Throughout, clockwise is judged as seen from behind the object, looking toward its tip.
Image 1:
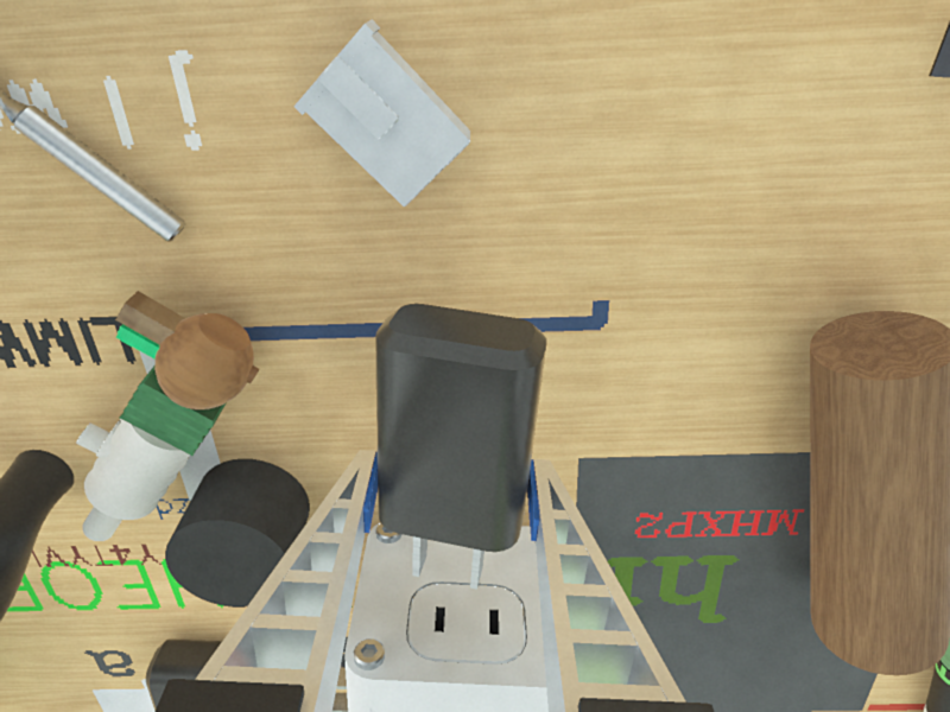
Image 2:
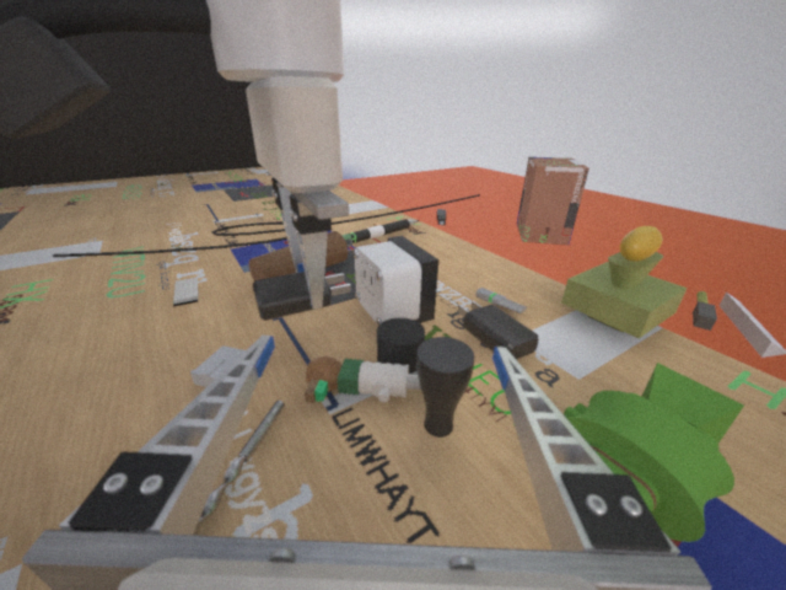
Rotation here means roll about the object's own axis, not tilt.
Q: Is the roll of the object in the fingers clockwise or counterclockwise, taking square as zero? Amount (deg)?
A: clockwise, 11°

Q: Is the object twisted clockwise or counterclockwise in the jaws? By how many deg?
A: clockwise, 11°

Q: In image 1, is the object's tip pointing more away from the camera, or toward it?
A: away
